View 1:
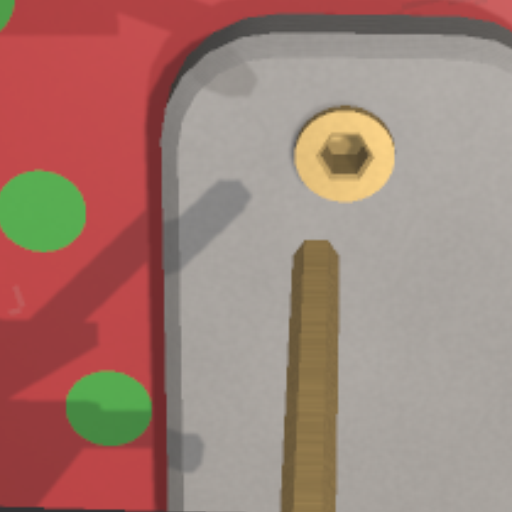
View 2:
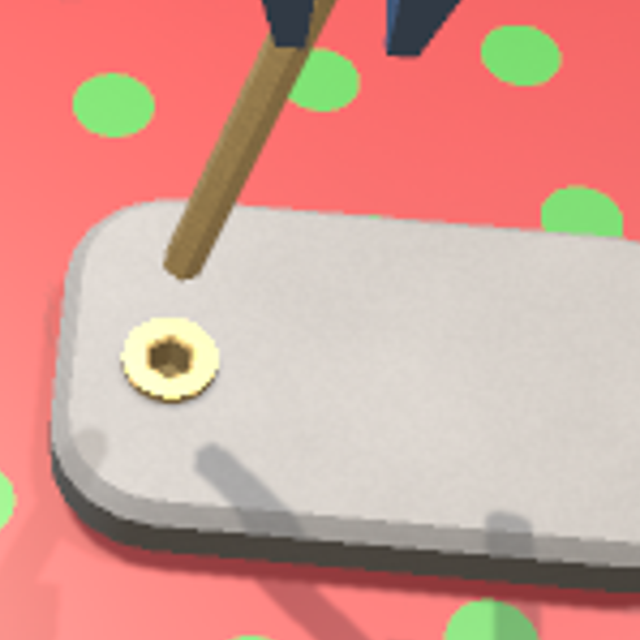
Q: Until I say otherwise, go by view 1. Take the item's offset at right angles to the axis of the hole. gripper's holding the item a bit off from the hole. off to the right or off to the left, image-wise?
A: to the left
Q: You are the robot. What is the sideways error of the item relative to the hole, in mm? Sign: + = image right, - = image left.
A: -2.4 mm
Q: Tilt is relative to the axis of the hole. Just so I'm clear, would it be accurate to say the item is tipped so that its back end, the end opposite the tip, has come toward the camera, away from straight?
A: No
